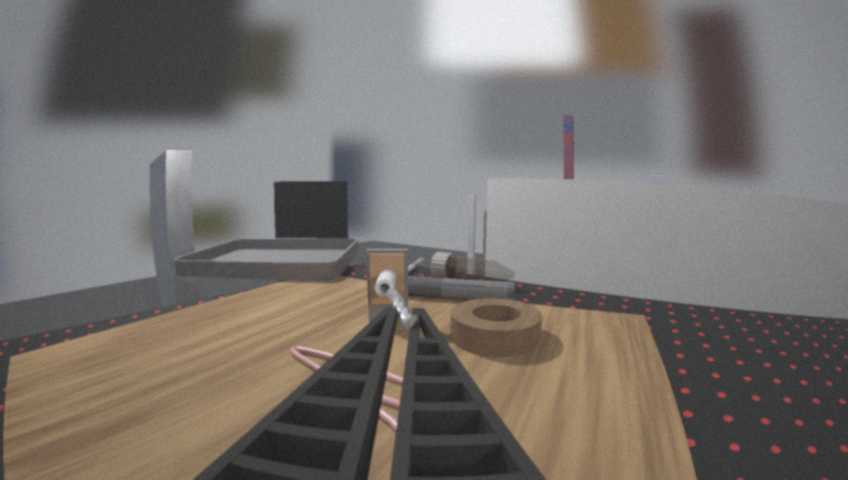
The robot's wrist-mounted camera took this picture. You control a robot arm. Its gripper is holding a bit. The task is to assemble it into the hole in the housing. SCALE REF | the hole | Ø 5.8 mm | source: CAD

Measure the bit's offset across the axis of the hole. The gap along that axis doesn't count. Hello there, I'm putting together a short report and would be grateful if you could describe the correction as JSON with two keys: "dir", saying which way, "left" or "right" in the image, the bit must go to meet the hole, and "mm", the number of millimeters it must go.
{"dir": "left", "mm": 4.5}

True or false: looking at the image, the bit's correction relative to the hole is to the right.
False

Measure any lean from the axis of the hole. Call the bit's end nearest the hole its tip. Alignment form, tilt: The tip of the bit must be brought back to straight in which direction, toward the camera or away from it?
The tip must be brought back 11° toward the camera.

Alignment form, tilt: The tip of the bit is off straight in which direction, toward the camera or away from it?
The tip is off straight by 11° away from the camera.

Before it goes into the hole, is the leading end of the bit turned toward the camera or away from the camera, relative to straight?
away

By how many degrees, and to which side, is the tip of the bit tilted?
6° to the left

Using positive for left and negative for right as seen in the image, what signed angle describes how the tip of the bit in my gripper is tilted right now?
6°
